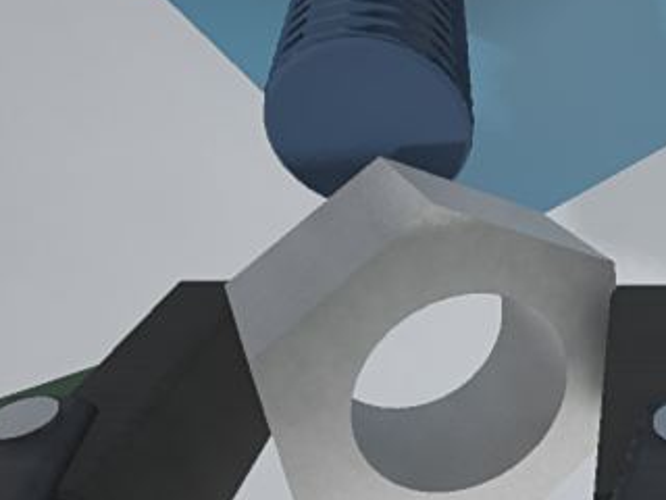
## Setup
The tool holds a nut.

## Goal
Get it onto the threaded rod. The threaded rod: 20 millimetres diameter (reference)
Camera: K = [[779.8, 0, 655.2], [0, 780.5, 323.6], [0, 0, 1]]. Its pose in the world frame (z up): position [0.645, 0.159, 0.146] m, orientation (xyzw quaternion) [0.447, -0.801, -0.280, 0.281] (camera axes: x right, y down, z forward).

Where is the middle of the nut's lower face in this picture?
(412, 324)

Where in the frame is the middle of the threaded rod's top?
(371, 134)

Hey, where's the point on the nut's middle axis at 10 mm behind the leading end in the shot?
(442, 364)

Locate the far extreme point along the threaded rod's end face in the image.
(369, 209)

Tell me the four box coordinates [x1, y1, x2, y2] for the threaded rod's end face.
[269, 46, 466, 209]

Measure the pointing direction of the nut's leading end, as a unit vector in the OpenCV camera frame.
[-0.53, -0.39, 0.75]

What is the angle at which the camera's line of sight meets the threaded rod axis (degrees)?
32

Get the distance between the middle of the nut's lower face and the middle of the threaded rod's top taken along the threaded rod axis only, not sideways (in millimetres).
8

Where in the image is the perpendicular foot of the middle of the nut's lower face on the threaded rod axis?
(366, 181)

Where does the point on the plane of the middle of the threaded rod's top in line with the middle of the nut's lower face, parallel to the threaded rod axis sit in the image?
(413, 275)

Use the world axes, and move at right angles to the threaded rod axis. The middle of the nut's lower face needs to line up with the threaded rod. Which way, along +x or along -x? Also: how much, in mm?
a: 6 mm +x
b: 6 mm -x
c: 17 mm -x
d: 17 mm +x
d

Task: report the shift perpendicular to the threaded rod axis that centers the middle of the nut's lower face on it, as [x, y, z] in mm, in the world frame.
[16.5, -8.3, 0.0]

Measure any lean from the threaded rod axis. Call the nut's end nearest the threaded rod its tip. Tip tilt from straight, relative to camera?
21° away from the camera.

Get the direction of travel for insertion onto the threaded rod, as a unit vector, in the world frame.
[0.00, 0.00, -1.00]

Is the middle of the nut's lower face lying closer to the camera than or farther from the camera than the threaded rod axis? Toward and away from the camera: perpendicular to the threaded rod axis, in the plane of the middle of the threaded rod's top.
Farther

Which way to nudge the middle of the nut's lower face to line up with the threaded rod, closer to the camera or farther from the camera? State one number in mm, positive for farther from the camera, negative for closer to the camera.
-18

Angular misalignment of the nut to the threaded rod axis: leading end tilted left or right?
Left

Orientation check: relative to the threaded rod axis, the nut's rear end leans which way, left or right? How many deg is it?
16 degrees right

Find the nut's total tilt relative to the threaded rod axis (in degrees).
26
